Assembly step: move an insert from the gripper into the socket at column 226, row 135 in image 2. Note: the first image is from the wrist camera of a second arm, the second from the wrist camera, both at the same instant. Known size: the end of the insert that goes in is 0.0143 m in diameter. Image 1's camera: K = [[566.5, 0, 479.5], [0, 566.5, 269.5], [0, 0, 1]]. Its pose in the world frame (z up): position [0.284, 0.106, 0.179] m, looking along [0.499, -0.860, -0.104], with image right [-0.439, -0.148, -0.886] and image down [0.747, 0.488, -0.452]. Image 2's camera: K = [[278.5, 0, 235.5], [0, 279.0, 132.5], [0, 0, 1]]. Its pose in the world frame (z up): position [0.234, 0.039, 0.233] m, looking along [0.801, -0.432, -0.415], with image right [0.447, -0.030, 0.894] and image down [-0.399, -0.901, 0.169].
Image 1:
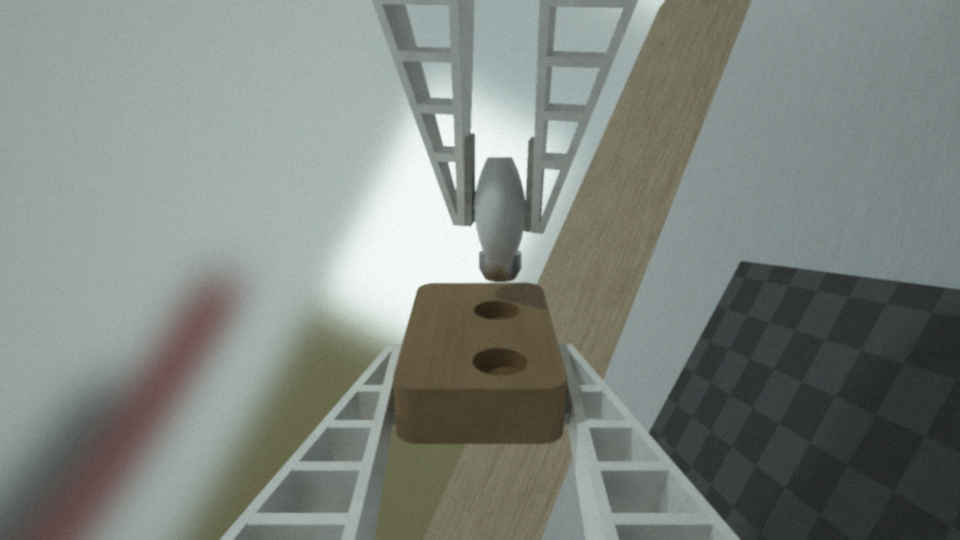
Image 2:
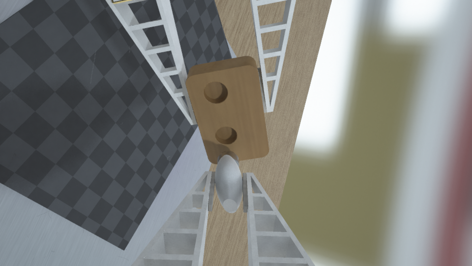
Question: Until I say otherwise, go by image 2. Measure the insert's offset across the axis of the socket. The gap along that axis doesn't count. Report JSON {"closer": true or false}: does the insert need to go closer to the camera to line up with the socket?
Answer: {"closer": true}
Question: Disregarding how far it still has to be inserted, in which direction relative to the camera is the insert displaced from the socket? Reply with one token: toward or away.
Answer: away
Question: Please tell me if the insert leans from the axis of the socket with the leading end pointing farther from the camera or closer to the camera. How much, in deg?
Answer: 7.1° closer
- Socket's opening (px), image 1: [496, 309]
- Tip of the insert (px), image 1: [500, 278]
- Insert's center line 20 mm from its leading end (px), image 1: [499, 218]
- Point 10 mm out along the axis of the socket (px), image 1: [497, 280]
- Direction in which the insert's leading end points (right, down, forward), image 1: [0.01, 0.97, 0.23]
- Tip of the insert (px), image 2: [227, 155]
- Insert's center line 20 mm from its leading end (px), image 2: [228, 179]
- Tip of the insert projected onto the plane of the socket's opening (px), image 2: [227, 150]
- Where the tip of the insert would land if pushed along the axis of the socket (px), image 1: [499, 294]
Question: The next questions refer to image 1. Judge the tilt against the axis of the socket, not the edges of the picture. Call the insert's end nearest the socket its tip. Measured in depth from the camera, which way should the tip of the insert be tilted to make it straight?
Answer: Away from the camera
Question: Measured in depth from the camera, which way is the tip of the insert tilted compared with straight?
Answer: Toward the camera
